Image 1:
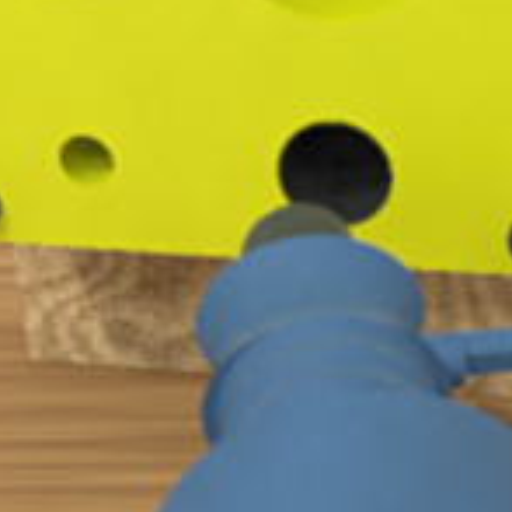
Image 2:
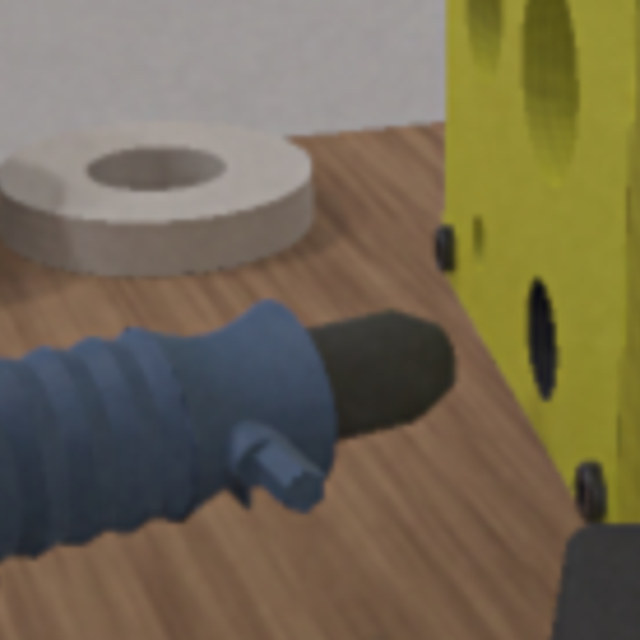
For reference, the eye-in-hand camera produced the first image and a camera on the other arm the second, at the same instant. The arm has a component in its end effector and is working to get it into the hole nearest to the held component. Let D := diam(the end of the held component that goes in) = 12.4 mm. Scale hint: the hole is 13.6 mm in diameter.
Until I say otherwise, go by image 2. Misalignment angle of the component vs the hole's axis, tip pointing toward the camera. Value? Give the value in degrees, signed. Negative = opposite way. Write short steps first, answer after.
If it were straight, the component would be seen about 79° from end-on
It's seen about 64° from end-on
Its back end leans 79 - 64 = 15° toward the camera, so its tip points away from the camera
Final answer: -15
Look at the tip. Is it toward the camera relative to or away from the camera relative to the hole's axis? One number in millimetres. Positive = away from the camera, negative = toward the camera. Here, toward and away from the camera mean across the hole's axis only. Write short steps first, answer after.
Image 2: tip at (439, 357), hole at (541, 339)
Image 1: tip at (294, 235), hole at (334, 175)
Let g be the gap along the axis, d the offset away from image 2's camera, and s the offset downward in image 2
s ≈ 0.9 mm
In image 2 it looks 11.1 mm out along the axis: 0.97 g + 0.24 d = 11.1
In image 1 it looks -1.8 mm across the axis (right is positive): -0.72 d + 0.7 s = -1.8
Solving: g = 10.6 mm, d = 3.4 mm
Final answer: 3.4
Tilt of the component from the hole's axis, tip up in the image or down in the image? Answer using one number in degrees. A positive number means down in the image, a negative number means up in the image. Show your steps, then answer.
Tip at (439, 357)
30 mm back along its center line: (172, 420)
If it were straight, that would be at (151, 383)
The difference has a component of 37.4 px down in the image
At about 9.95 px/mm, that's 37.4 / 9.95 = 3.8 mm
Its back end leans asin(3.8 / 30) = 7° that way, so its tip points up in the image
Final answer: -7
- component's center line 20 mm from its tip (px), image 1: (313, 335)
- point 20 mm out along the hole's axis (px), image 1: (302, 261)
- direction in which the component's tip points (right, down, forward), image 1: [-0.13, -0.52, 0.85]
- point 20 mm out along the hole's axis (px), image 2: (356, 356)
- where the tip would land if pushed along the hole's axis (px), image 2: (534, 348)
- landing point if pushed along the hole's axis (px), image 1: (311, 191)
